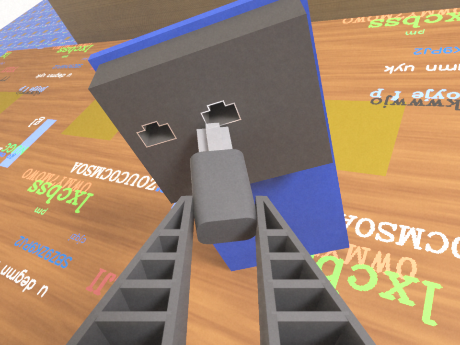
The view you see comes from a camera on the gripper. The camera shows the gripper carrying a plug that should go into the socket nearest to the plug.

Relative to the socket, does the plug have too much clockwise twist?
Yes.

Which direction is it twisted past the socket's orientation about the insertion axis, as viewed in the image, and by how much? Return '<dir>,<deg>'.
clockwise,19

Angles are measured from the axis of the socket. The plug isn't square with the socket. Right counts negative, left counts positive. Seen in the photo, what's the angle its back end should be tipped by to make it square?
6°

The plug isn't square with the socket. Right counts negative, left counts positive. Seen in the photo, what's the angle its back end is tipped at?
-6°

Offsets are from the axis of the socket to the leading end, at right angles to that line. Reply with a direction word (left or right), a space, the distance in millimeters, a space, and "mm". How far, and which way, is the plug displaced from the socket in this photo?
left 3.2 mm

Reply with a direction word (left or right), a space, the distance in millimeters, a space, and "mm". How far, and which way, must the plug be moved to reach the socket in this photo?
right 3.2 mm

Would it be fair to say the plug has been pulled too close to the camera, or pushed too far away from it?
pushed

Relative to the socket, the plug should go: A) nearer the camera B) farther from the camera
A
